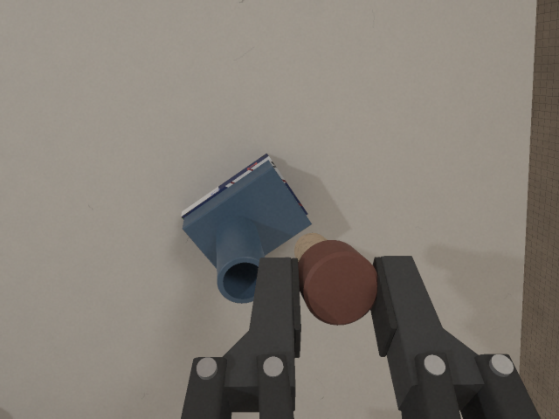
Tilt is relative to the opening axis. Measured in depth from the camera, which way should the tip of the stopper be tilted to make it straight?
Toward the camera

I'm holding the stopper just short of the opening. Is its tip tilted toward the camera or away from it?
Away from the camera.
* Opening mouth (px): (243, 281)
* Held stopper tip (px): (311, 250)
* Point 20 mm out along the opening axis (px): (248, 310)
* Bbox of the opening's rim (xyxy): [222, 262, 264, 299]
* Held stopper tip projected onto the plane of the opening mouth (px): (309, 245)
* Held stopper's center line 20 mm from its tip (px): (324, 266)
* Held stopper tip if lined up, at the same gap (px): (244, 286)

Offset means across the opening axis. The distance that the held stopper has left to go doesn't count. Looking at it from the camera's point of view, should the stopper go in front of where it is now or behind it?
behind

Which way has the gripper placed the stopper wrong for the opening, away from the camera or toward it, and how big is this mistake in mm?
Toward the camera, 5.4 mm.
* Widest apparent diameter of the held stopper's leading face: 35 px
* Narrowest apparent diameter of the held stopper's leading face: 33 px
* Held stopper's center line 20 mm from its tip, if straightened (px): (326, 275)

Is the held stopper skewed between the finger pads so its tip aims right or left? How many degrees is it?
Left, 8 deg
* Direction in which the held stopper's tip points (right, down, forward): [-0.13, -0.18, 0.98]
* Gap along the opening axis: 3.9 mm
